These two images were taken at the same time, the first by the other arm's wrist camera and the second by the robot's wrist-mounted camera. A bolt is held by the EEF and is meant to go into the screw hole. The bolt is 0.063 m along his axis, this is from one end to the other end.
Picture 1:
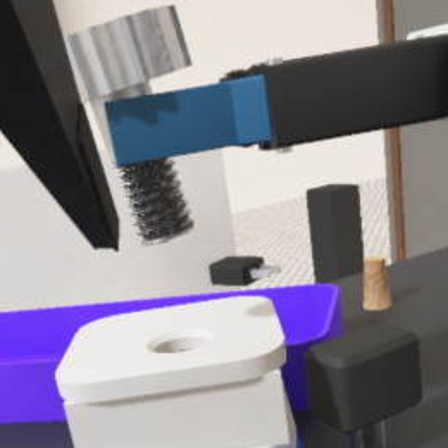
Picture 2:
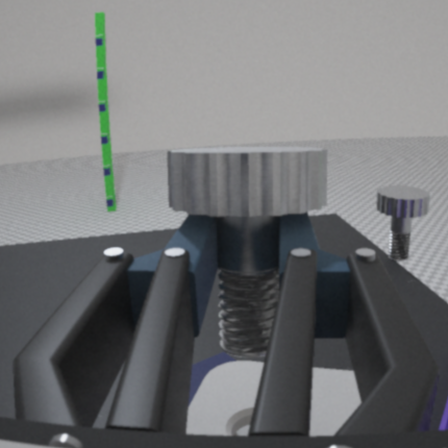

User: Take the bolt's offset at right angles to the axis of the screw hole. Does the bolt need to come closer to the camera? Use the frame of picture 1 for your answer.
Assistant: No.
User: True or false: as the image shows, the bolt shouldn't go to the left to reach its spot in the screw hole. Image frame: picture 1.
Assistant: False
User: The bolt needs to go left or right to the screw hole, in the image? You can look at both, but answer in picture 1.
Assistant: Left
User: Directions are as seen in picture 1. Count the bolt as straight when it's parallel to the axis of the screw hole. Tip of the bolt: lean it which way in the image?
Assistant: Left
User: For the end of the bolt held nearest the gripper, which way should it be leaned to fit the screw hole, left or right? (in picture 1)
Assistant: right
